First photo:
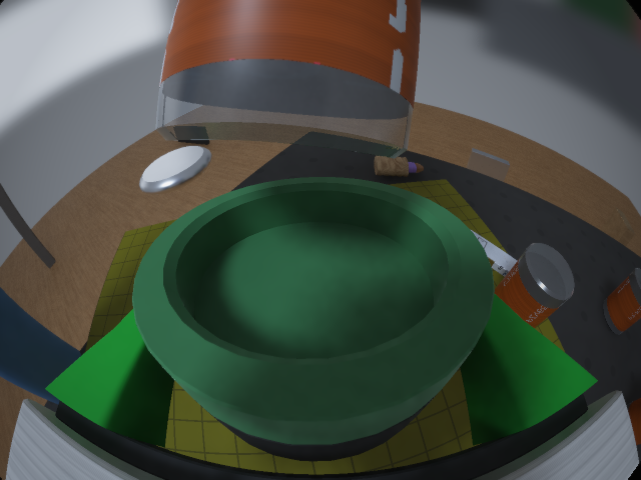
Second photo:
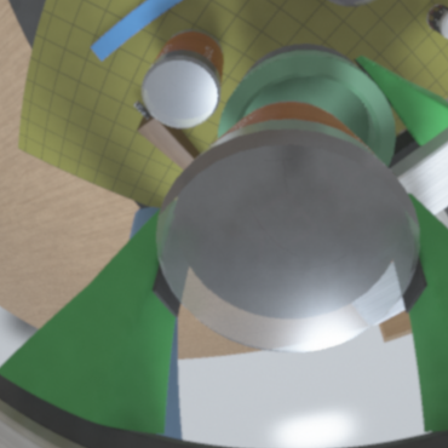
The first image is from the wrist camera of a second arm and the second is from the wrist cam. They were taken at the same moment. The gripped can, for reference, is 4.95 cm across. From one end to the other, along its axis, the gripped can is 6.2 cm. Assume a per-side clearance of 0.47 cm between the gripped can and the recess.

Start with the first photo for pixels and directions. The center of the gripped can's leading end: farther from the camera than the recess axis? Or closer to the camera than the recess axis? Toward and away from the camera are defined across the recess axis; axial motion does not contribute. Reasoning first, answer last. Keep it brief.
The first photo: leading end at (281, 142), recess at (310, 229)
The second photo: leading end at (290, 167), recess at (307, 146)
Let g be the gap along the axis, d the offset away from the first photo's camera, and s the offset to the right in the first photo
s ≈ -4.8 mm
In the first photo it looks 18.0 mm out along the axis: 0.87 g + 0.49 d + 0.03 s = 18.0
In the second photo it looks 7.1 mm out along the axis: 0.44 g - 0.68 d - 0.59 s = 7.1
Solving: g = 17.9 mm, d = 5.3 mm
Final answer: farther
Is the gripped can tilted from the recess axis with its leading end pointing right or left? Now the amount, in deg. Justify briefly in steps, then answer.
Leading end at (281, 142)
30 mm back along its center line: (298, 14)
If it were straight, that would be at (273, 5)
The difference has a component of 24.7 px right
At about 4.97 px/mm, that's 24.7 / 4.97 = 5.0 mm
Its rear end leans asin(5.0 / 30) = 10° that way, so its leading end points left
Final answer: 10° left
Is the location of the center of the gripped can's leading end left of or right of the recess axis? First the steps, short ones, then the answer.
Leading end at (281, 142), recess at (310, 229)
Gap along the axis ≈ 17.8 mm
Pushed straight in, it lands at (287, 219)
Its miss has a component of 21.4 px left
Scale that way ≈ 4.5 px/mm
Offset = 21.4 / 4.5 = 4.8 mm
Final answer: left
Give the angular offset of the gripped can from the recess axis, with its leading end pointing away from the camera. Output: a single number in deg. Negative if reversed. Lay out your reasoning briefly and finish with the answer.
If it were straight, the gripped can would be seen about 82° from end-on
It's seen about 90° from end-on
Its rear end leans 90 - 82 = 8° farther from the camera, so its leading end points closer to the camera
Final answer: -8
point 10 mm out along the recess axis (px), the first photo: (307, 184)
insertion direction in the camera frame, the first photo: [0.03, 0.85, 0.53]
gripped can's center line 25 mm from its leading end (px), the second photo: (289, 193)
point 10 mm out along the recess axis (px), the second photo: (308, 157)
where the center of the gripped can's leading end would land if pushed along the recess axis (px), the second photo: (290, 146)
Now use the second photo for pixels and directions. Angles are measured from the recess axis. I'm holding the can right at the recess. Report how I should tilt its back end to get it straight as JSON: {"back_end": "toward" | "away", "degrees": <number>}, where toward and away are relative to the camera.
{"back_end": "away", "degrees": 13}
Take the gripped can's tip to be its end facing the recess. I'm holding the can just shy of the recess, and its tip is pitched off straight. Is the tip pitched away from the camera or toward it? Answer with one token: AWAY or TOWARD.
AWAY
